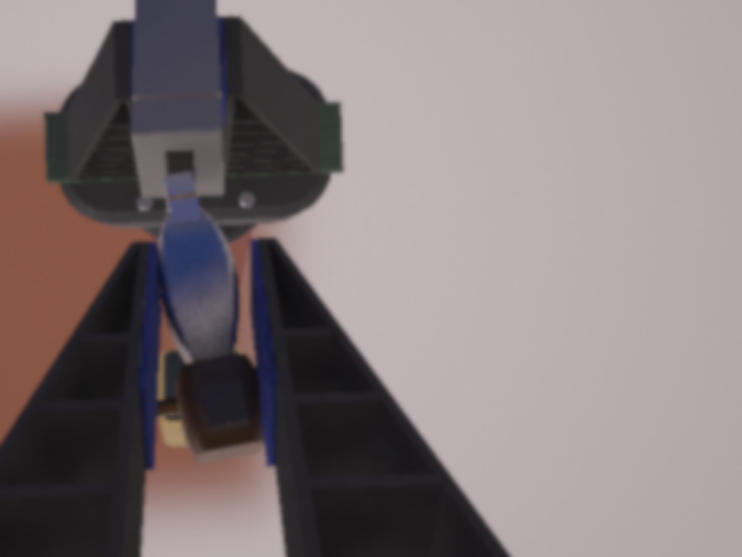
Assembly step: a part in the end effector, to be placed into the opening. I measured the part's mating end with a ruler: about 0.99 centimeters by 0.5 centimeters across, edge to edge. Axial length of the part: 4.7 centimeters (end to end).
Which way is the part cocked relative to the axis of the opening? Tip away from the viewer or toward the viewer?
toward
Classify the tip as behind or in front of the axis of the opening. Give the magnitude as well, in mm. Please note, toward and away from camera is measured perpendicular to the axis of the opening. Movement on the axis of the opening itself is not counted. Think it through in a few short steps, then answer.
Tip at [178, 186], opening at [180, 167]
Gap along the axis ≈ 3.3 mm
Pushed straight in, it lands at [178, 170]
Its miss has a component of 3.6 px away from the viewer
Scale that way ≈ 3.14 px/mm
Offset = 3.6 / 3.14 = 1.1 mm
Final answer: 1.1 mm behind
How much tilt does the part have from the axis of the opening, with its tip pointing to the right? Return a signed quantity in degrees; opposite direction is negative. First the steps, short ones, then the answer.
Tip at [178, 186]
30 mm back along its center line: [209, 346]
If it were straight, that would be at [180, 342]
The difference has a component of 29.7 px to the right
At about 6.16 px/mm, that's 29.7 / 6.16 = 4.8 mm
Its rear end leans asin(4.8 / 30) = 9° that way, so its tip points to the left
Final answer: -9
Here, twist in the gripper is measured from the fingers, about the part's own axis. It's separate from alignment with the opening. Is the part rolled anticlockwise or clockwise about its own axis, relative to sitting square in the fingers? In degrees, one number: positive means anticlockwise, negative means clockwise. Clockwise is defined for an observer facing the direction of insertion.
-1
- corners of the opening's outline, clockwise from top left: [163, 151], [193, 150], [195, 182], [167, 183]
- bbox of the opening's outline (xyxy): [163, 150, 195, 183]
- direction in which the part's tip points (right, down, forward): [-0.18, -0.90, 0.40]
